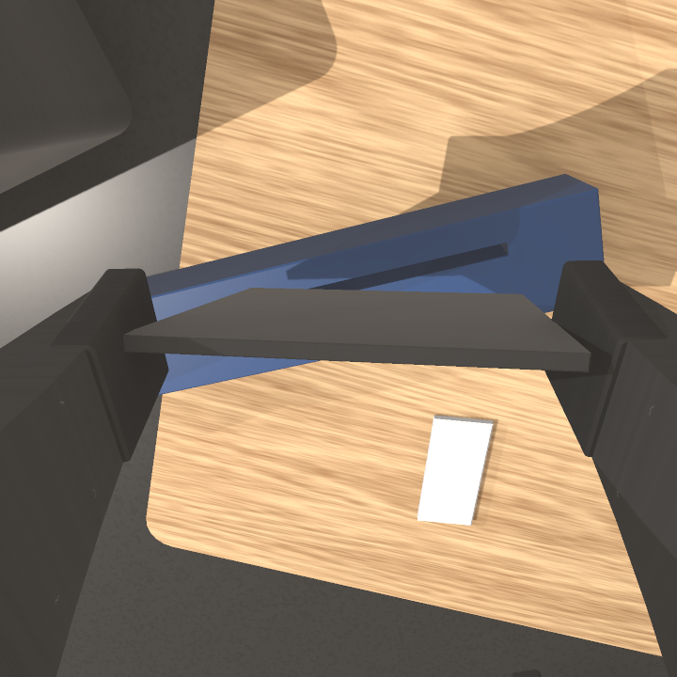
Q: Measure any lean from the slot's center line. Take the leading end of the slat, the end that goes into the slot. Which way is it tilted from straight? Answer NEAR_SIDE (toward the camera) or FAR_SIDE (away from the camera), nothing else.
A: FAR_SIDE

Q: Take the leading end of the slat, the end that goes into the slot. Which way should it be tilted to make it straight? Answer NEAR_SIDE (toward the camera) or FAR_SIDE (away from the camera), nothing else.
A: NEAR_SIDE

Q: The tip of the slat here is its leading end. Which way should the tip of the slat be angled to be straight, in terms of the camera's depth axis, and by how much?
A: Toward the camera, 12.5°

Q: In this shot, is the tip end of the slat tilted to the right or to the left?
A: It's tilted to the right.

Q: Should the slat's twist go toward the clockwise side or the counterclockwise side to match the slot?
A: counterclockwise

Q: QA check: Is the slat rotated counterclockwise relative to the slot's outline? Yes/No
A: No
